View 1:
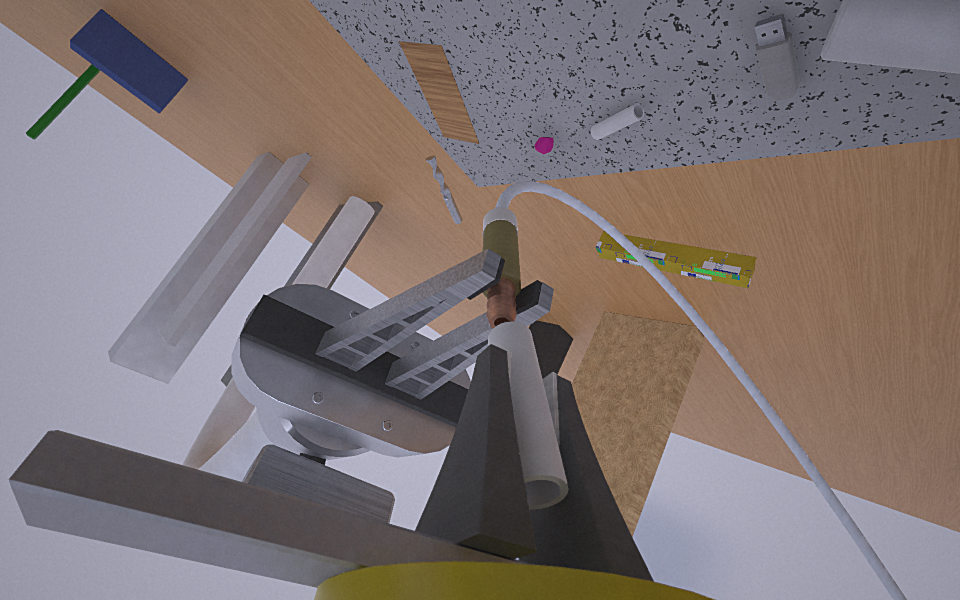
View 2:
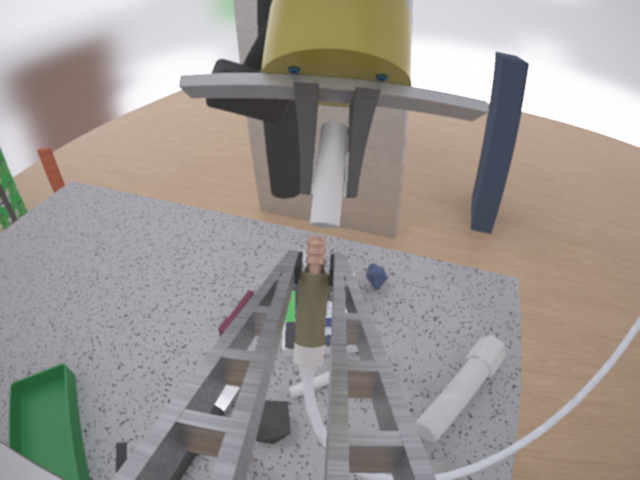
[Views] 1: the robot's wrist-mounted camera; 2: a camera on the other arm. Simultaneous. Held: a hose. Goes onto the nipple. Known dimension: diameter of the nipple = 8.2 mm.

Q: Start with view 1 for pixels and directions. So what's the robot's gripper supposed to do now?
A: Swing the hose's rear end 5.4° left and 3.8° to the far side, pivoting on its leading end. Move the hose 2.0 mm left and 1.4 mm to the near side. Then push it straight on.
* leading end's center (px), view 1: (509,338)
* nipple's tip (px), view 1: (501,322)
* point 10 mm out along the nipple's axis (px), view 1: (502,351)
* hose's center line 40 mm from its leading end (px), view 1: (535,481)
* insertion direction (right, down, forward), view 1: [0.03, -0.65, 0.76]
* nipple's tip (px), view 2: (317,236)
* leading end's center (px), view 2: (324,225)
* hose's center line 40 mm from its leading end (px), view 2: (334,132)
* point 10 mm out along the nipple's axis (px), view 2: (319,210)
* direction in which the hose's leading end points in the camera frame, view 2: [-0.11, 0.99, -0.13]
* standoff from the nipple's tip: 4.2 mm
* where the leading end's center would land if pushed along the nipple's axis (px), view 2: (323,236)
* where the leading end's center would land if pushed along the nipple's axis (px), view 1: (509,326)
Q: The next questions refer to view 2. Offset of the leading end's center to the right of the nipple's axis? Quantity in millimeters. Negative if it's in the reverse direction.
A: +2.4
